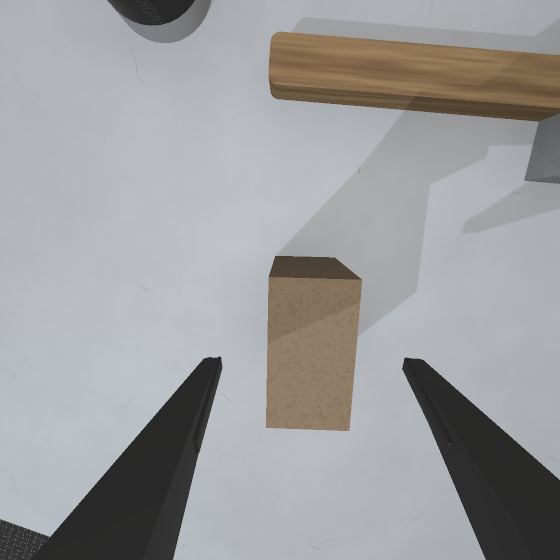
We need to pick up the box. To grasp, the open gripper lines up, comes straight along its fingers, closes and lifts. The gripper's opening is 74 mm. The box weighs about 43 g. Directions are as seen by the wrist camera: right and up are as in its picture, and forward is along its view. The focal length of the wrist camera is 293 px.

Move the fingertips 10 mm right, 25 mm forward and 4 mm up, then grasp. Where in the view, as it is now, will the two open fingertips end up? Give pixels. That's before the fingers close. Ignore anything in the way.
[251, 339] and [401, 339]

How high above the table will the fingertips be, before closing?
44 mm

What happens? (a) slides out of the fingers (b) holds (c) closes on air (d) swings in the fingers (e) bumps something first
b

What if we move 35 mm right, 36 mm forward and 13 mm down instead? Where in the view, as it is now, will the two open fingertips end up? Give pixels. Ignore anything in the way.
[300, 367] and [440, 368]

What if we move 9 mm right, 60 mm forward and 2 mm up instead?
[255, 331] and [376, 332]

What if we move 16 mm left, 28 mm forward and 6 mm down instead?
[201, 357] and [347, 358]

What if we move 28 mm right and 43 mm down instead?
[289, 466] and [471, 469]

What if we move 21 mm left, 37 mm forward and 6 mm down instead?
[196, 354] and [334, 354]

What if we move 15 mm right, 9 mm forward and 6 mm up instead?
[260, 343] and [429, 344]

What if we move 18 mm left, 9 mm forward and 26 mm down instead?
[185, 415] and [353, 417]

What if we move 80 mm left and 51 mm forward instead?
[103, 337] and [228, 337]
